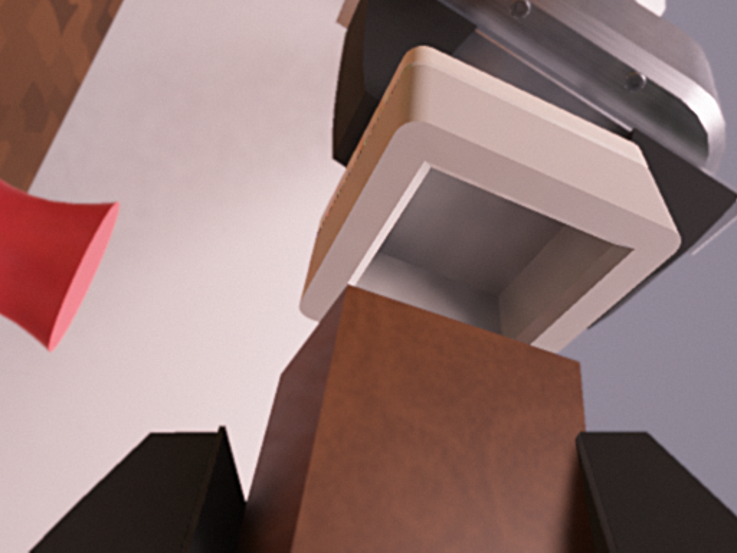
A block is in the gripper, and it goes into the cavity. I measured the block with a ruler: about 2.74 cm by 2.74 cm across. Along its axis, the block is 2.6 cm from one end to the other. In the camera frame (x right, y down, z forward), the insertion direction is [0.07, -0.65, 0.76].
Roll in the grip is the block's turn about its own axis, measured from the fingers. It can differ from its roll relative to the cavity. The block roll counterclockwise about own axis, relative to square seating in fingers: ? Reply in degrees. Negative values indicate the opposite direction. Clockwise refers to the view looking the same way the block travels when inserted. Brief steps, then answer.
Across its leading end, its midline runs from (308, 335) to (511, 397)
Square in the fingers, that would run from (305, 354) to (528, 381)
So it's rolled about 24° clockwise
Answer: -24

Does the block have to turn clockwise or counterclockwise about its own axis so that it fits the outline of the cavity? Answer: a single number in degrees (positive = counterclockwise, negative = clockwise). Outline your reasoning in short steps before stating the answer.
Across its leading end, its midline runs from (308, 335) to (511, 397)
Matched to the cavity, that would run from (309, 334) to (510, 398)
So it's rolled about 1° counterclockwise
Answer: -1

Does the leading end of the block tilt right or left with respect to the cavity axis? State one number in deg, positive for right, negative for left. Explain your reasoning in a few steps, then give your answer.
Leading end at (414, 368)
10 mm back along its center line: (405, 453)
If it were straight, that would be at (411, 447)
The difference has a component of 6.8 px left
At about 9.08 px/mm, that's 6.8 / 9.08 = 0.7 mm
Its back end leans asin(0.7 / 10) = 4° that way, so its leading end points right
Answer: 4

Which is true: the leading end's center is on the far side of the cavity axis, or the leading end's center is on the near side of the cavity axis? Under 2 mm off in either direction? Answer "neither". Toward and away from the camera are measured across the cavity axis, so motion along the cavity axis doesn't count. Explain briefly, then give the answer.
Leading end at (414, 368), cavity at (472, 279)
Gap along the axis ≈ 23.6 mm
Pushed straight in, it lands at (420, 235)
Its miss has a component of 44.7 px to the near side
Scale that way ≈ 4.41 px/mm
Offset = 44.7 / 4.41 = 10.1 mm
Answer: near side

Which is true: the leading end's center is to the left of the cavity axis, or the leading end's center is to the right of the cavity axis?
left

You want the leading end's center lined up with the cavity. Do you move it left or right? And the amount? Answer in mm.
8.2 mm right

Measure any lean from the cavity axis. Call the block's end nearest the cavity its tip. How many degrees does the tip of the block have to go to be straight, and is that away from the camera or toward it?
9°, away from the camera

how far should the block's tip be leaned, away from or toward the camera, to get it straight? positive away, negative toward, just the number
+9°

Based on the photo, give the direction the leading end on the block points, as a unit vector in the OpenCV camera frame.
[0.13, -0.77, 0.63]

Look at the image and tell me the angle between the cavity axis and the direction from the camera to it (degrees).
48

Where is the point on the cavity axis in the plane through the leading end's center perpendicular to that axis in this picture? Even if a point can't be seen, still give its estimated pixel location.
(479, 413)
